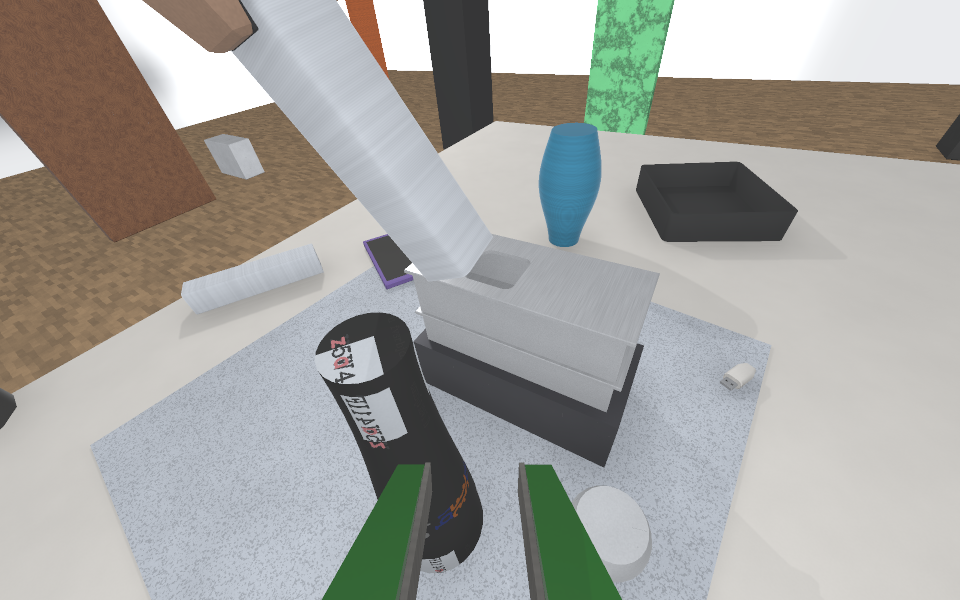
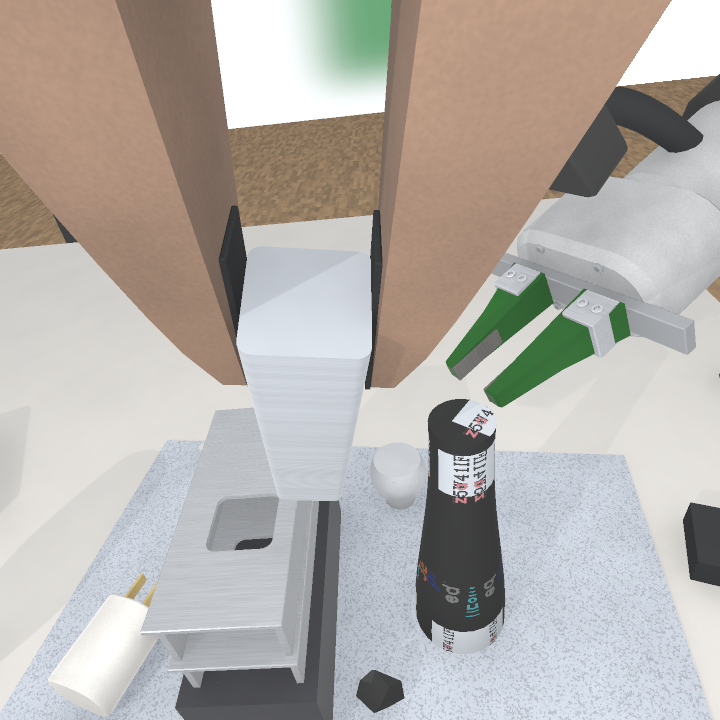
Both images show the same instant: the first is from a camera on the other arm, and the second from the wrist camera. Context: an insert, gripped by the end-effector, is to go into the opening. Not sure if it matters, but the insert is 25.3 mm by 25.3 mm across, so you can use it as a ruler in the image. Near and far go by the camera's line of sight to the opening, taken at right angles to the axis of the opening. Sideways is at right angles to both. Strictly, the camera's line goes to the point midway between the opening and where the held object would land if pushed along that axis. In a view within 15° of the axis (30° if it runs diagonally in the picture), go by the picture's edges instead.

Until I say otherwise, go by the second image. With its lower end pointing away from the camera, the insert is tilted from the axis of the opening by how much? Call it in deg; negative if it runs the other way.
28

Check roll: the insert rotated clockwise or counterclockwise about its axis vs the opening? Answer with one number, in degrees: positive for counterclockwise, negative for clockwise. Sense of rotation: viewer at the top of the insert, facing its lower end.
0

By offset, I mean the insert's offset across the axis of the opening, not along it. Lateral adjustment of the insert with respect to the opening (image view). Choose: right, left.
Left

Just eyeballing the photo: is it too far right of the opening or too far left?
It's too far right.
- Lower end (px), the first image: (459, 258)
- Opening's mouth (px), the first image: (497, 268)
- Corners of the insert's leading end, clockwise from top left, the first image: (454, 243), (495, 234), (466, 276), (425, 282)
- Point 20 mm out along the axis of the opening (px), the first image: (496, 236)
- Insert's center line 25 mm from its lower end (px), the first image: (423, 210)
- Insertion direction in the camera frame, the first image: [0.07, 0.75, 0.66]
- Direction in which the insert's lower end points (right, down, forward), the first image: [0.53, 0.68, 0.51]
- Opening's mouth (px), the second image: (243, 521)
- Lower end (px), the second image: (310, 468)
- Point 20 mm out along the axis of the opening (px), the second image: (231, 491)
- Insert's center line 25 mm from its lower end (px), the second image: (310, 449)
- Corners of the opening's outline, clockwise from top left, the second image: (218, 496), (280, 492), (271, 548), (203, 552)
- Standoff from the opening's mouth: 28.7 mm
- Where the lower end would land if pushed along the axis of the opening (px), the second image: (321, 513)
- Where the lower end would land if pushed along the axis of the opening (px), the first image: (466, 308)

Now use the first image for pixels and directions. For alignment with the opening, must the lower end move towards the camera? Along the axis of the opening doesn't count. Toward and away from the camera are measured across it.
No
